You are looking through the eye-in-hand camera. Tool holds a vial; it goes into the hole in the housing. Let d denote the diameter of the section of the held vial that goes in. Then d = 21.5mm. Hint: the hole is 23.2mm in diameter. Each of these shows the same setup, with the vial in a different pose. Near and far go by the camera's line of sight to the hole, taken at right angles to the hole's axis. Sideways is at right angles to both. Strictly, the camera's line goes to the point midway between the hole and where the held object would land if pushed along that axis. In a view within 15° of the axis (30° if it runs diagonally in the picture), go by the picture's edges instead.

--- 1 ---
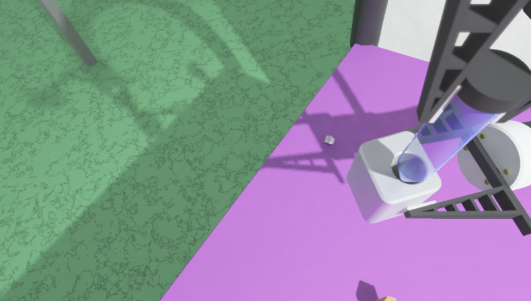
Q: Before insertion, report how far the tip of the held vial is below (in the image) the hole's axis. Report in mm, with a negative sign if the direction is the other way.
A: +8.2
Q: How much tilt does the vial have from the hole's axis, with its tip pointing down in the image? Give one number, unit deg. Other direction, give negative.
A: +1
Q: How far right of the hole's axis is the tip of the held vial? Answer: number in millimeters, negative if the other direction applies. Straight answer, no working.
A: -5.7
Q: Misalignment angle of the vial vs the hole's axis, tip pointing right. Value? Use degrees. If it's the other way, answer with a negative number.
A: -1

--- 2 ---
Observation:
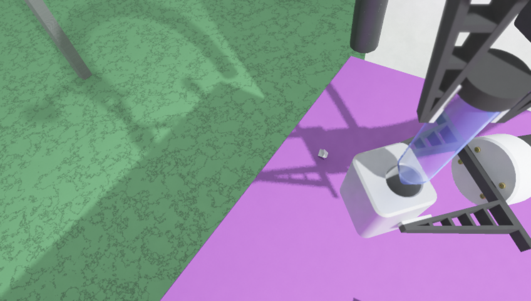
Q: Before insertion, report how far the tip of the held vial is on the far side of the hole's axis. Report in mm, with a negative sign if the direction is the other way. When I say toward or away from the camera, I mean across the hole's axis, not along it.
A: -0.3
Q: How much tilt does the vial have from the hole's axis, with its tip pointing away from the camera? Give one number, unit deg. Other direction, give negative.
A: 0
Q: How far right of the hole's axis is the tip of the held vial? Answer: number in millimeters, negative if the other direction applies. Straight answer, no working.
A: +0.5
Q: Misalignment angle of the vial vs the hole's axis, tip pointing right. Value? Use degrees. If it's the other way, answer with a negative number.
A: 0

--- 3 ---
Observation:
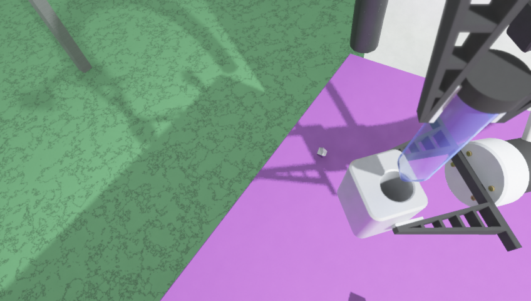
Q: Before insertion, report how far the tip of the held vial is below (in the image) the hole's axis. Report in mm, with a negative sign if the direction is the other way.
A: 0.0
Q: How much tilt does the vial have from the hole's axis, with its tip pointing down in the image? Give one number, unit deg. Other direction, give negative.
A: 0
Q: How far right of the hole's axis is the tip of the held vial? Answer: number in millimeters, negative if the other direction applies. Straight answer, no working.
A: 0.0
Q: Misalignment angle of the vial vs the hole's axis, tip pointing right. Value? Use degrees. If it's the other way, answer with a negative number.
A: 0

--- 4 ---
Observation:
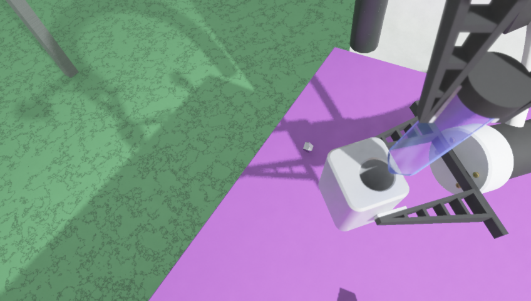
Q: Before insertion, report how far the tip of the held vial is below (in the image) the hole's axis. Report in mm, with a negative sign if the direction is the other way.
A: -2.0
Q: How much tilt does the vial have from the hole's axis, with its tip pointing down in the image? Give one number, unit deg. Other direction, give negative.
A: -4
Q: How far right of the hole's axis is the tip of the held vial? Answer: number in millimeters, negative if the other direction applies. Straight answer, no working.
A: +9.8
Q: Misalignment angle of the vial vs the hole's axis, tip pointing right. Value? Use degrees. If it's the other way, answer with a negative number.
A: -4

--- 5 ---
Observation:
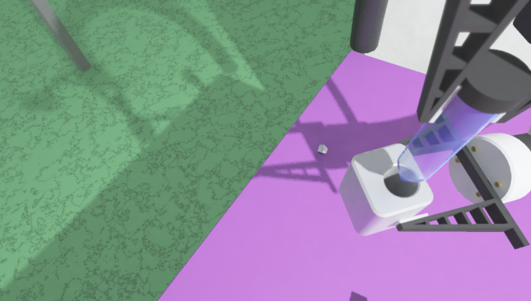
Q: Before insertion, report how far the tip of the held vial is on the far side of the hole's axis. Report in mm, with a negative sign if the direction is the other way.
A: 0.0
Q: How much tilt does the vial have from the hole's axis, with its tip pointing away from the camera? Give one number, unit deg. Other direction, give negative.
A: 0
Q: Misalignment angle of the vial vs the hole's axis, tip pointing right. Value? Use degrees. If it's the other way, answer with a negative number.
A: 0

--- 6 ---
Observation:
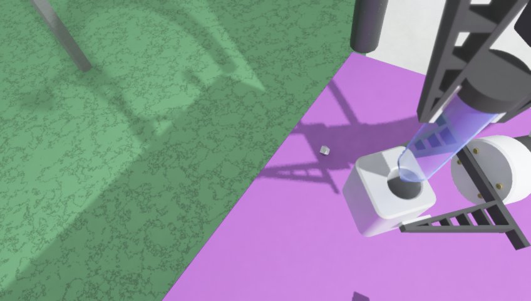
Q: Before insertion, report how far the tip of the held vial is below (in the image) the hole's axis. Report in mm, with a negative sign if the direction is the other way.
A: +0.2
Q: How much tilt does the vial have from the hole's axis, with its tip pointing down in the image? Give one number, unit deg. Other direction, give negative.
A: 0
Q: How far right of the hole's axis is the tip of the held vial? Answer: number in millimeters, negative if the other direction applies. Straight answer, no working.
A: -3.6
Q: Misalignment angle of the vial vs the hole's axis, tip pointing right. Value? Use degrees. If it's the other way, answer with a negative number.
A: 0

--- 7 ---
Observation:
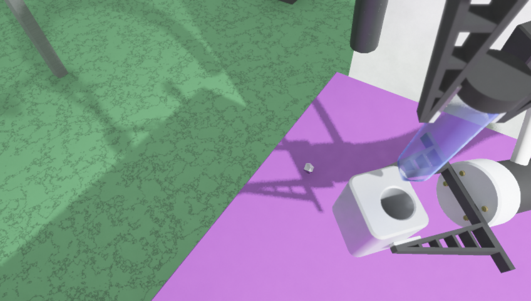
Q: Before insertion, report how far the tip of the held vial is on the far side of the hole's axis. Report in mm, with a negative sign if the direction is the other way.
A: +8.2
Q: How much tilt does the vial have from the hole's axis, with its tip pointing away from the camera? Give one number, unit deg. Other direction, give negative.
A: +5
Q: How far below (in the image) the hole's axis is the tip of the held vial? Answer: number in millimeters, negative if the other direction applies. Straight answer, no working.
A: -8.7

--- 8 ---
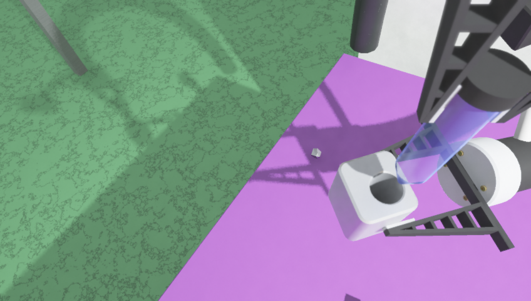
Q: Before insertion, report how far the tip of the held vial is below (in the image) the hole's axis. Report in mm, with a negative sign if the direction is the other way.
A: 0.0
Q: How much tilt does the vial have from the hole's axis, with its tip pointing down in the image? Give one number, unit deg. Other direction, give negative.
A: +2
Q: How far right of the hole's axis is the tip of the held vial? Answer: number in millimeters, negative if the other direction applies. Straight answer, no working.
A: +6.0
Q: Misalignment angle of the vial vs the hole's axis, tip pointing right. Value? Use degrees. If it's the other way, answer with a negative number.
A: -2
